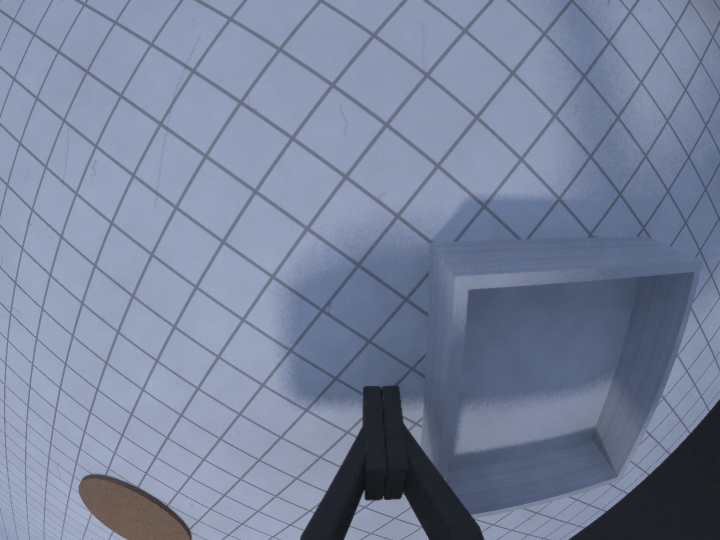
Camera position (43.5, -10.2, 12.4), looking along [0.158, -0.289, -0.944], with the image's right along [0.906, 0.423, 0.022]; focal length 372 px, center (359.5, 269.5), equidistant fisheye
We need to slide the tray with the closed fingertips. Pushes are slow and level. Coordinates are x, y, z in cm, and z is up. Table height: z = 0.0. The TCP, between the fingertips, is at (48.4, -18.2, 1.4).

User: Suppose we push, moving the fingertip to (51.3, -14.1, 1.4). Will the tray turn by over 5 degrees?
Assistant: Yes

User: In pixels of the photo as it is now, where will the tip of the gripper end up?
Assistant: (499, 346)

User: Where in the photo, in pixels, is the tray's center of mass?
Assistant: (547, 381)

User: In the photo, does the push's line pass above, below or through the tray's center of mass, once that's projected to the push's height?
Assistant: Above it
